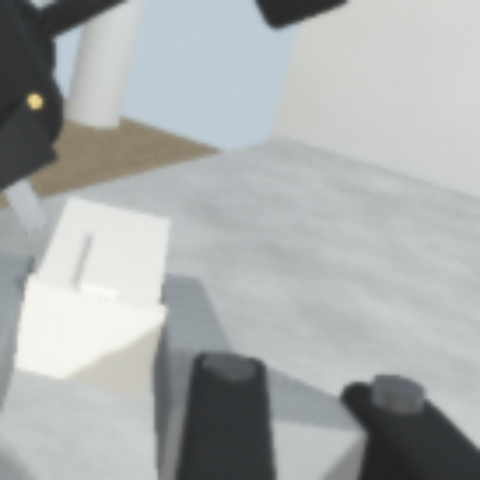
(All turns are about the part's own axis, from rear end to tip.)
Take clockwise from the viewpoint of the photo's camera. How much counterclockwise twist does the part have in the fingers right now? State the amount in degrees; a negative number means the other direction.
-5
